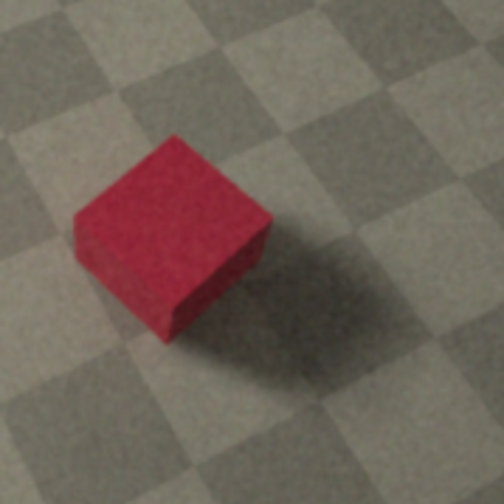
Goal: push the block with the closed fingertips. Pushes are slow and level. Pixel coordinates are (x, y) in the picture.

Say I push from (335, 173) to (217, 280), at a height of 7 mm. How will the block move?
It slides, and turns clockwise by about 50° (seen from above).
